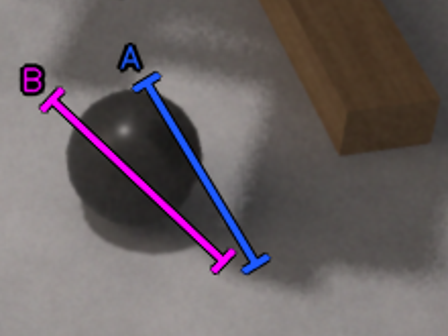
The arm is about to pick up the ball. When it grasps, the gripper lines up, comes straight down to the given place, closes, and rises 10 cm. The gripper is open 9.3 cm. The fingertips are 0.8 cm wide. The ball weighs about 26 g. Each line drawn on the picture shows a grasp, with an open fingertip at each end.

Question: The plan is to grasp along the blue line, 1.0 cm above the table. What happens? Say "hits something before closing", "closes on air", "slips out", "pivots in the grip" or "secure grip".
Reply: slips out
